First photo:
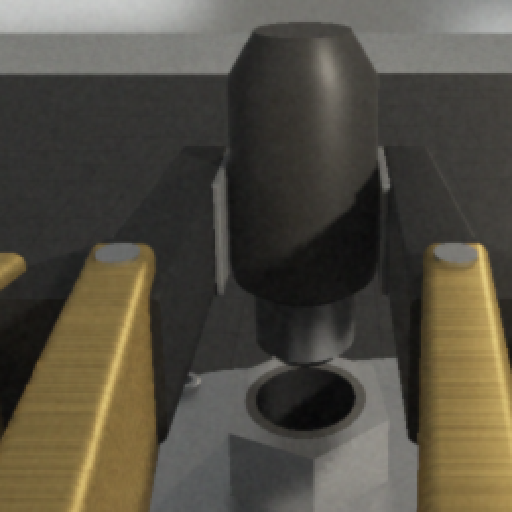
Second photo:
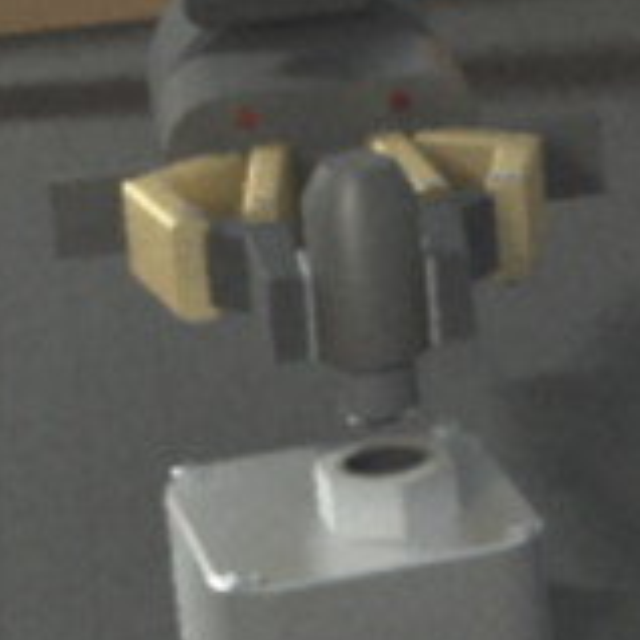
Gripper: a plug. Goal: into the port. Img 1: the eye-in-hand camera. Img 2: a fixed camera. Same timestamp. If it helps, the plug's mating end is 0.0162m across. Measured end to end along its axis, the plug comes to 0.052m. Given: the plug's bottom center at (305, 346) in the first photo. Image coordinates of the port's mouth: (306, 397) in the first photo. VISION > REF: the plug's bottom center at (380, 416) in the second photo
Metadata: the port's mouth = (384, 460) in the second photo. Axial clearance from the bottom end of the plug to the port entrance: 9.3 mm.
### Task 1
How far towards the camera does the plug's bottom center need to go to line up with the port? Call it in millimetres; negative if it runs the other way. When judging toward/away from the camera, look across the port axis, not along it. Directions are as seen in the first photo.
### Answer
0.0
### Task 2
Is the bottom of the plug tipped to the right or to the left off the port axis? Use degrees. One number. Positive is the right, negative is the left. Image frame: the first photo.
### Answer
0
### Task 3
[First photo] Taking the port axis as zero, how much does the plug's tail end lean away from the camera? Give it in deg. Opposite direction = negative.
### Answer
0
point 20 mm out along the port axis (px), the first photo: (305, 286)
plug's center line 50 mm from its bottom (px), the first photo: (303, 44)
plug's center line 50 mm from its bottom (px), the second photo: (357, 172)
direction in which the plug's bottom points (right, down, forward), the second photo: [0.07, 0.98, 0.21]
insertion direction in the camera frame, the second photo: [0.07, 0.98, 0.20]
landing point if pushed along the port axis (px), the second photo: (384, 460)
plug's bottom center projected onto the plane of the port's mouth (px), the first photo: (306, 397)
